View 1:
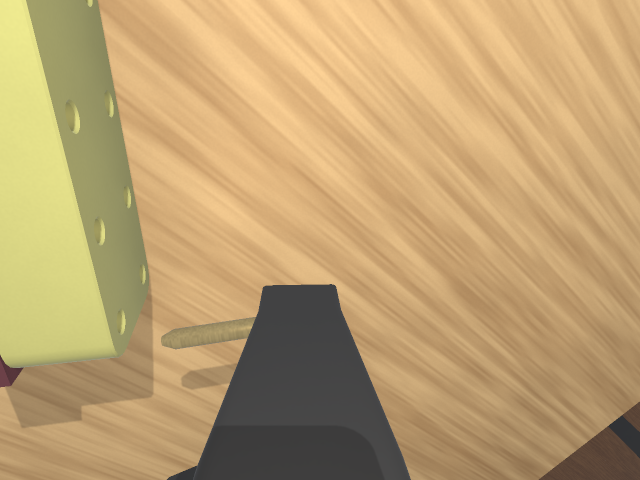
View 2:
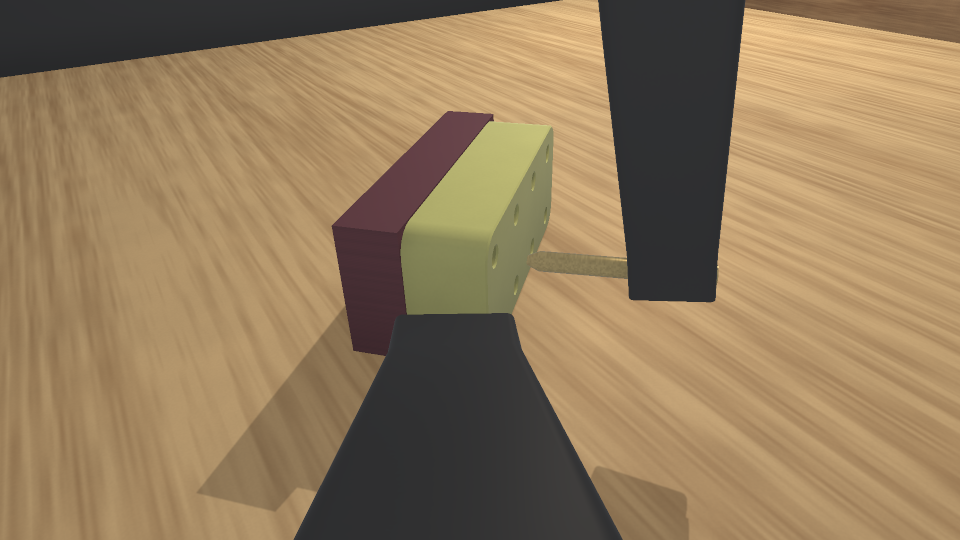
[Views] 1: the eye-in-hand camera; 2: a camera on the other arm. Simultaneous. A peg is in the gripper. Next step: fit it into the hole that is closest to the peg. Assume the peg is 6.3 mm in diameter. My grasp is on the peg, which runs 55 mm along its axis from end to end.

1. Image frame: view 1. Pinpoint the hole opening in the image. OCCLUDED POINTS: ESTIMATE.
(121, 321)

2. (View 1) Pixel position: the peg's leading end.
(162, 340)

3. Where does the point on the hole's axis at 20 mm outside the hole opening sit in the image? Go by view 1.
(189, 315)

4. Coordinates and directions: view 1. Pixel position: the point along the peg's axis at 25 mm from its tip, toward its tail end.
(244, 328)

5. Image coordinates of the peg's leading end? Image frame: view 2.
(527, 260)

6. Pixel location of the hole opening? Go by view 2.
(495, 256)

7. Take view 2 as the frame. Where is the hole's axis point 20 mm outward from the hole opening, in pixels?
(556, 263)

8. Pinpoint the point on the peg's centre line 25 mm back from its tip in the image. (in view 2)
(610, 267)

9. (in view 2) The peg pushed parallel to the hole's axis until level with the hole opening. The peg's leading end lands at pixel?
(490, 255)

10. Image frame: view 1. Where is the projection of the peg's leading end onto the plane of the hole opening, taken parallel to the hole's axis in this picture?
(121, 345)

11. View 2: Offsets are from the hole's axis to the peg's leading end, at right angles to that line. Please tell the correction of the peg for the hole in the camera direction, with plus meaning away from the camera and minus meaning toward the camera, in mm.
+7.0 mm

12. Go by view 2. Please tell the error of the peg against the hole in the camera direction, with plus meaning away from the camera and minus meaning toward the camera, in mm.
-7.0 mm

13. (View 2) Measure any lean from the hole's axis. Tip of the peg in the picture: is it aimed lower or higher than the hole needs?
lower

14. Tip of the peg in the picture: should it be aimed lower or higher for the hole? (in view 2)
higher

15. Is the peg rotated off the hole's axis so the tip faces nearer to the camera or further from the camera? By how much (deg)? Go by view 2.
nearer, 3 degrees

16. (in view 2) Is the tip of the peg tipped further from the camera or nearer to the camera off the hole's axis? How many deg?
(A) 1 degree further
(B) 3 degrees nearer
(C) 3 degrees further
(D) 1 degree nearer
B
